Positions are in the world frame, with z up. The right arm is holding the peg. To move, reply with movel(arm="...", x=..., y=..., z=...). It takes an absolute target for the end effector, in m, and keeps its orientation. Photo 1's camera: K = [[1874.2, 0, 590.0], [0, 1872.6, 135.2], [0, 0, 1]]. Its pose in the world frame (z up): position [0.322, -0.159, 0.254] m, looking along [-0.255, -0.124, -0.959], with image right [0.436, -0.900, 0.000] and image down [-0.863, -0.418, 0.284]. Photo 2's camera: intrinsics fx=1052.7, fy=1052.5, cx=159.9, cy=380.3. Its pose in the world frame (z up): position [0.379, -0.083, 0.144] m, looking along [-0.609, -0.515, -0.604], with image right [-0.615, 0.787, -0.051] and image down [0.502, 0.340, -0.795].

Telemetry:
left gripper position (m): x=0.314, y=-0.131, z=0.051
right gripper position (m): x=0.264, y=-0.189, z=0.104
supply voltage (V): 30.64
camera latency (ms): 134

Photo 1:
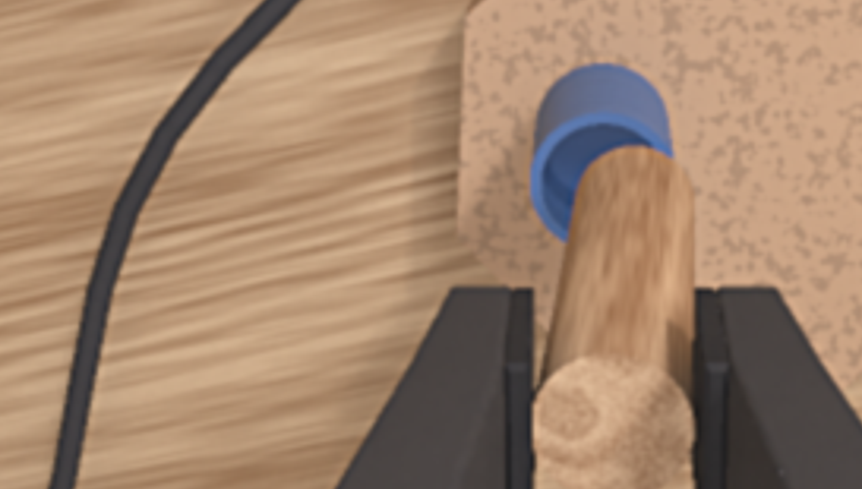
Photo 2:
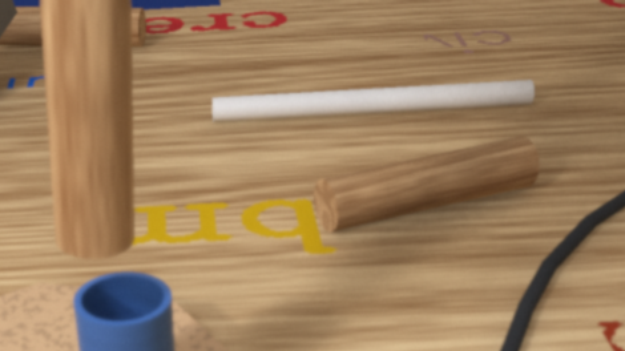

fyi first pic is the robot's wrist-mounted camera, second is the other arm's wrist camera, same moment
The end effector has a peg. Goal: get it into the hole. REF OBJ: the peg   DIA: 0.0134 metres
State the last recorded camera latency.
134 ms
